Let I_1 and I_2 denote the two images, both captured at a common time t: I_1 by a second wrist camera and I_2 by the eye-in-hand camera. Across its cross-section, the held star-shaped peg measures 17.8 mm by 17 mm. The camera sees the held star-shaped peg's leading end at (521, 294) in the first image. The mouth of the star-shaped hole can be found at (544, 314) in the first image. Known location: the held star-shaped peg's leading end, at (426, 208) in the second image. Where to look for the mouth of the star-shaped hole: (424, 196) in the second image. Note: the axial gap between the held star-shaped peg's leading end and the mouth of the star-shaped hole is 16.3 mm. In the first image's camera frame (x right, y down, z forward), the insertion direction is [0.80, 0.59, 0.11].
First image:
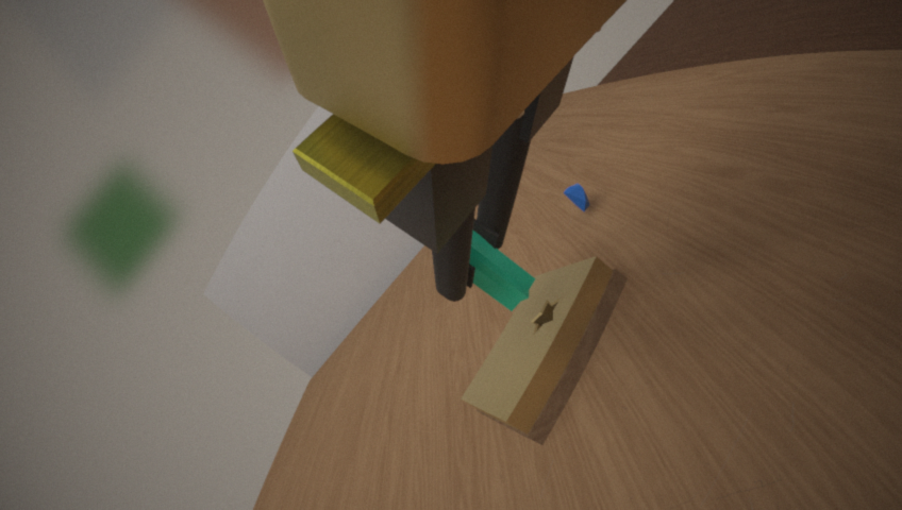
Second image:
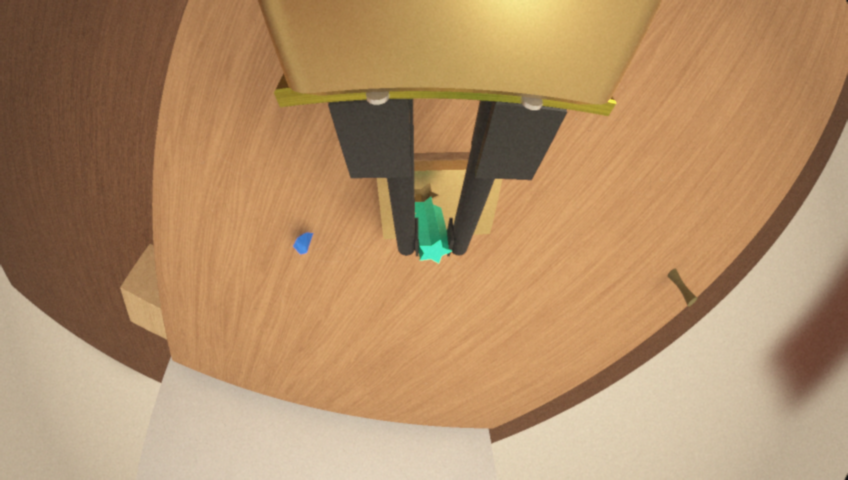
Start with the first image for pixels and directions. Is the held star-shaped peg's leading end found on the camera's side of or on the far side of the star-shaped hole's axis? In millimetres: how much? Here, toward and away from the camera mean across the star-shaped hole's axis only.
3 mm to the camera's side
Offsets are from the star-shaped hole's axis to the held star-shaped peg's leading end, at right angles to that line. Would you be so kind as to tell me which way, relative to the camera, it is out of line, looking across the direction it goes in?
Toward the camera
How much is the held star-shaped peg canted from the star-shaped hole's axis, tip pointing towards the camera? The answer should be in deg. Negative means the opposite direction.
-4
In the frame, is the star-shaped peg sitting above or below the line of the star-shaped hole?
Above
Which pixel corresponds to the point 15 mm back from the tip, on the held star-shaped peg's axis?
(496, 274)
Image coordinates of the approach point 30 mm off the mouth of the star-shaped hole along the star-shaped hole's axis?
(494, 277)
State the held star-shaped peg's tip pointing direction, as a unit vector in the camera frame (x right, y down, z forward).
[0.79, 0.59, 0.17]
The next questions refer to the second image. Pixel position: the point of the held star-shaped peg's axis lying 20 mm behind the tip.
(430, 230)
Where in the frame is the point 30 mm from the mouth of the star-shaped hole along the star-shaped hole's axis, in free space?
(428, 228)
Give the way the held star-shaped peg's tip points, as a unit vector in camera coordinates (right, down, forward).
[-0.09, -0.68, 0.73]
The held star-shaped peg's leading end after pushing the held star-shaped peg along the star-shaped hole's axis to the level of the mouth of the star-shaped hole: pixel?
(423, 192)
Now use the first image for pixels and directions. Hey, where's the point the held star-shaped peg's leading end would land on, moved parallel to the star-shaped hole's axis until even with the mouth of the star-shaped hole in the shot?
(548, 314)
